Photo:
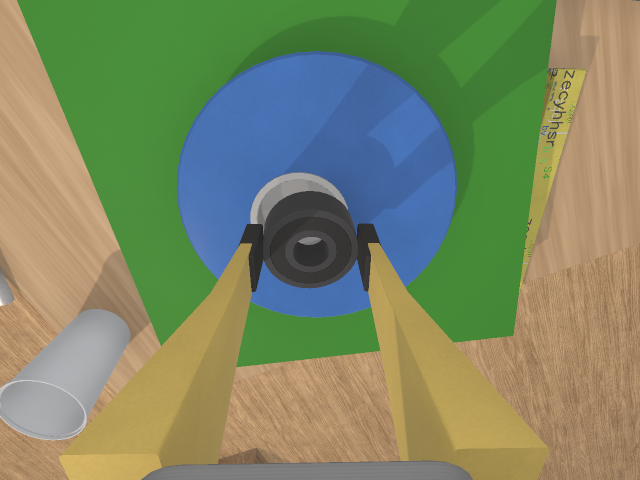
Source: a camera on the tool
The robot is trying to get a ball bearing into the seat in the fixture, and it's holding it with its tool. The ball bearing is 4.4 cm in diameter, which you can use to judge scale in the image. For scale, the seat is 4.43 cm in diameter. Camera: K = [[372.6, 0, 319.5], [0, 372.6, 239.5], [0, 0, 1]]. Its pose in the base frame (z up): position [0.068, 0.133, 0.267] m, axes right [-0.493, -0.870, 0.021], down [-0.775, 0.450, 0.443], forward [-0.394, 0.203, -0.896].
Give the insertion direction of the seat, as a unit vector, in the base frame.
[0.00, 0.00, -1.00]
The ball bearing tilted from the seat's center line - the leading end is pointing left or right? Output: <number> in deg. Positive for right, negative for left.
-3
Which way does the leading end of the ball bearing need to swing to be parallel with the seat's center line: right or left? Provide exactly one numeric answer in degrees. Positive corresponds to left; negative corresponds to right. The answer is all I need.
-3
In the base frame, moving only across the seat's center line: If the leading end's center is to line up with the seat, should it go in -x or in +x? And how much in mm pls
+x, 2.8 mm
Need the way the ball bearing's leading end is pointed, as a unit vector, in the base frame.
[0.14, -0.02, -0.99]
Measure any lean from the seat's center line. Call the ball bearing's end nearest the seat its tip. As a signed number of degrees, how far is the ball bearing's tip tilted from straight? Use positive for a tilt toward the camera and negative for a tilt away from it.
+7°
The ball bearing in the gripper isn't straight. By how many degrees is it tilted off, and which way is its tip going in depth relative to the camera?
7°, tip toward the camera
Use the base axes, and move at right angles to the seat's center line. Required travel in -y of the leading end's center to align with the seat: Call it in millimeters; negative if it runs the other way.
-4.0
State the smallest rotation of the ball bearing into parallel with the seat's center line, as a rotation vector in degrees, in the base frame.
[1, 8, 0]
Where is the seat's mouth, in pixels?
[299, 220]
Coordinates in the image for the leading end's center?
[309, 230]
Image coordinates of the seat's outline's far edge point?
[298, 257]
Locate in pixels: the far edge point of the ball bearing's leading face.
[307, 266]
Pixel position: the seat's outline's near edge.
[301, 180]
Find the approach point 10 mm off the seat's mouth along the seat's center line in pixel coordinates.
[299, 228]
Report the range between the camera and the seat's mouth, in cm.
19.6 cm
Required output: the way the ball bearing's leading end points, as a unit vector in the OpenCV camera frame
[-0.07, -0.56, 0.83]
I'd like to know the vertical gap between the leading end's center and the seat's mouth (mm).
11.7 mm
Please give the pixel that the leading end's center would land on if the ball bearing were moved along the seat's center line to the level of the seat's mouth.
[309, 221]
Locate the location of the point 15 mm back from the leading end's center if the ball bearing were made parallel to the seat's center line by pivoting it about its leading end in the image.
[308, 244]
